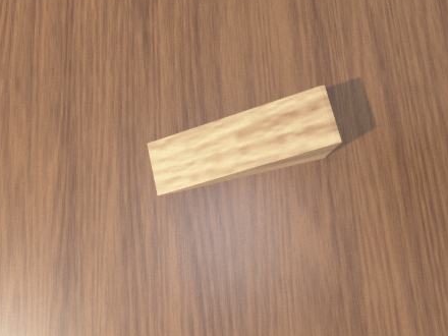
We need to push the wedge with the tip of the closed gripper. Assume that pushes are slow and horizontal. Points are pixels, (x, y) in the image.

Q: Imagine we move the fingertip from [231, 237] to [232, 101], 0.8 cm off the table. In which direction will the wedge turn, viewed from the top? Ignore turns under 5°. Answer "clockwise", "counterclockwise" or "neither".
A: clockwise
